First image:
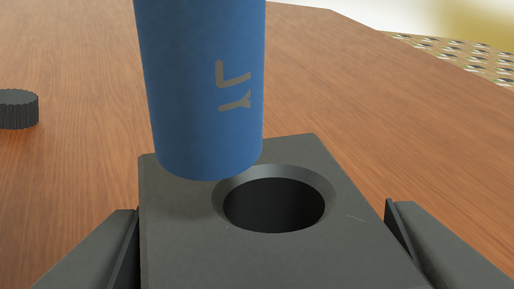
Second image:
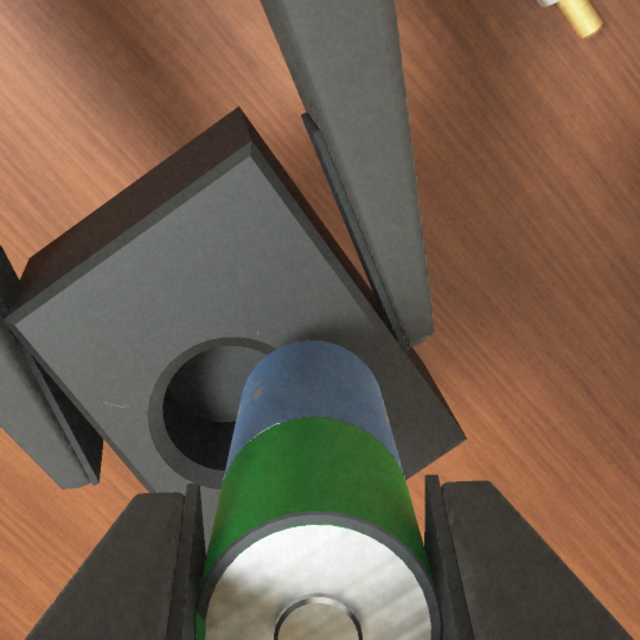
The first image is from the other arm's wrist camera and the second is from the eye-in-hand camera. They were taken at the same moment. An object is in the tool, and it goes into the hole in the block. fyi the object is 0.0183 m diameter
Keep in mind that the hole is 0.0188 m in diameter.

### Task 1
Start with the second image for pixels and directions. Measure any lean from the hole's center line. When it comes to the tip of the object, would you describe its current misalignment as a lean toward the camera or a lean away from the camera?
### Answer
Away
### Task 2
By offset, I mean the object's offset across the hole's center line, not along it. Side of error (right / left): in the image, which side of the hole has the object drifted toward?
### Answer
Right
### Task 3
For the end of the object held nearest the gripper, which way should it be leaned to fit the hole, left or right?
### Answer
right
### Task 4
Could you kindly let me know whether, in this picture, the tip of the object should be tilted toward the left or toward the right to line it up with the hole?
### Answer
The tip should be tilted toward the left.
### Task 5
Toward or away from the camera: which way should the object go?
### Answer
Away from the camera
